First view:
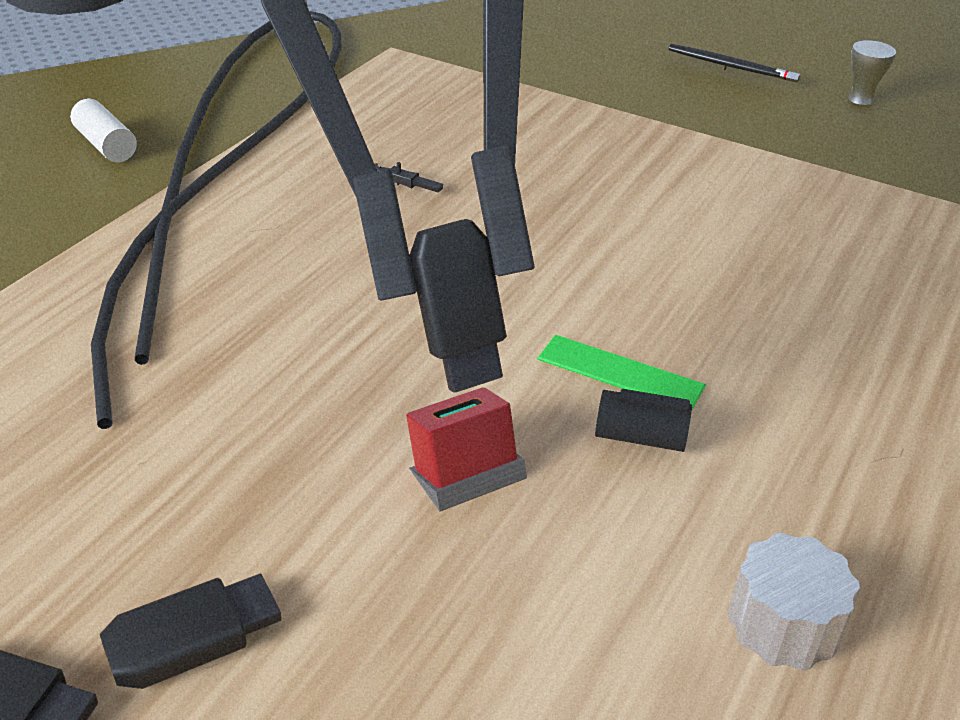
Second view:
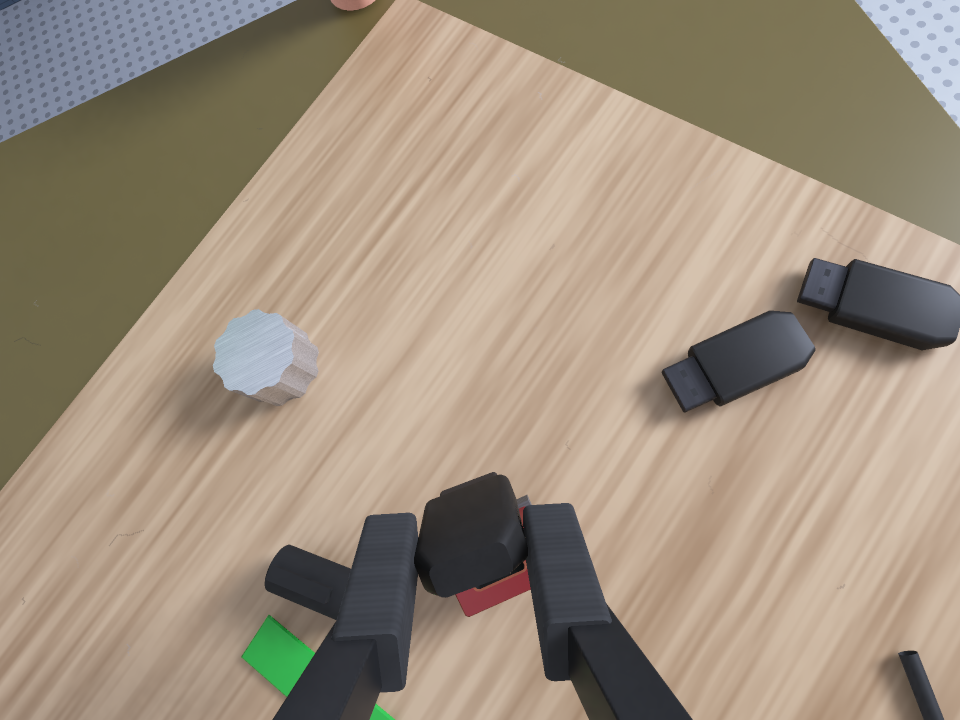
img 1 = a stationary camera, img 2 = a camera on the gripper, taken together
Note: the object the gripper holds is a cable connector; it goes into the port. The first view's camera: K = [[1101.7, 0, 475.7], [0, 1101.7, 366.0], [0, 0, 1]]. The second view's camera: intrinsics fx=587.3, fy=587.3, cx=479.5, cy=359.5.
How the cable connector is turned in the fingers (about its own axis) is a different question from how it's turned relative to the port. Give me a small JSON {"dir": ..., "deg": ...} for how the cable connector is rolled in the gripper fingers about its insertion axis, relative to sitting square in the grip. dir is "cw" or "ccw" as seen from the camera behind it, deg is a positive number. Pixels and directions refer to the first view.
{"dir": "ccw", "deg": 18}
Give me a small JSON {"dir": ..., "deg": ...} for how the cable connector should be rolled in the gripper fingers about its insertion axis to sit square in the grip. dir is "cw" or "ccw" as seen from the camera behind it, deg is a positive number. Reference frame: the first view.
{"dir": "cw", "deg": 18}
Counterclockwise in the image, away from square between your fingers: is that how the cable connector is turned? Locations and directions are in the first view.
Yes
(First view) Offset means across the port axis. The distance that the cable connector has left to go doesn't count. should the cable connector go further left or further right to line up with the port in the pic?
further left
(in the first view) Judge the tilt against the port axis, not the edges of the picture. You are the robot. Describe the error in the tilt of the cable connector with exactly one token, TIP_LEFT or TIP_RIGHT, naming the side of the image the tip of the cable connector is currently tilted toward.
TIP_RIGHT
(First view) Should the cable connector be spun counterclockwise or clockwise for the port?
Counterclockwise
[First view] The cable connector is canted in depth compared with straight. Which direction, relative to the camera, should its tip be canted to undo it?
Away from the camera
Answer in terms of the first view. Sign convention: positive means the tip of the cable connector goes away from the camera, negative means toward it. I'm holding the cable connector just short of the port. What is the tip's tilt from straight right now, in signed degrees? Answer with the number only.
-4
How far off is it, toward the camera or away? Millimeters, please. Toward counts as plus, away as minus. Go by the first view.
+30.9 mm
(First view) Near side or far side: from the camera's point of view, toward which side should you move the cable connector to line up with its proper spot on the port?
Far side
